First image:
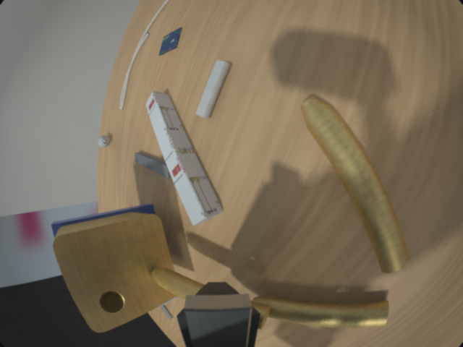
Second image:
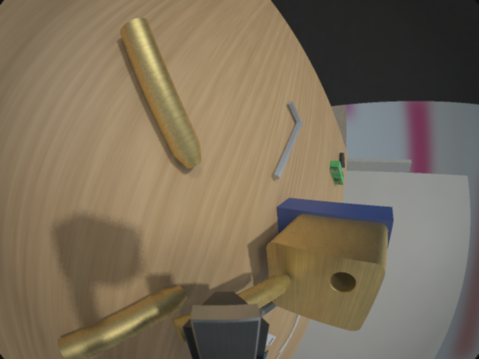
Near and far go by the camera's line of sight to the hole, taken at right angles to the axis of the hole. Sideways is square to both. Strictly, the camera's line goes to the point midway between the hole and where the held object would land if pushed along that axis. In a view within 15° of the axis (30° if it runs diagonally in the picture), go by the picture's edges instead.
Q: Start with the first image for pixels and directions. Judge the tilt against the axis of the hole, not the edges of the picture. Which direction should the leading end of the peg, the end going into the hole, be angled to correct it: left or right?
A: right

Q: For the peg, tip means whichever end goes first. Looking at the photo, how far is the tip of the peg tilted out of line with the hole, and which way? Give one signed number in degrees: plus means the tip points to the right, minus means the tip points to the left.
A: -4°

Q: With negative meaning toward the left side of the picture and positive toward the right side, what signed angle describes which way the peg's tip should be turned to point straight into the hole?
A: +4°

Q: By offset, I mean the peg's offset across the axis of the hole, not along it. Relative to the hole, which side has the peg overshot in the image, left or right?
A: Right

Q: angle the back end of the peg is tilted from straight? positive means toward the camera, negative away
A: -15°

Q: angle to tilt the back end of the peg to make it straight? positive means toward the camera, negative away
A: +15°

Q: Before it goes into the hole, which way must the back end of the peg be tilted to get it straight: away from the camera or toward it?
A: The back end must be tilted 15° toward the camera.
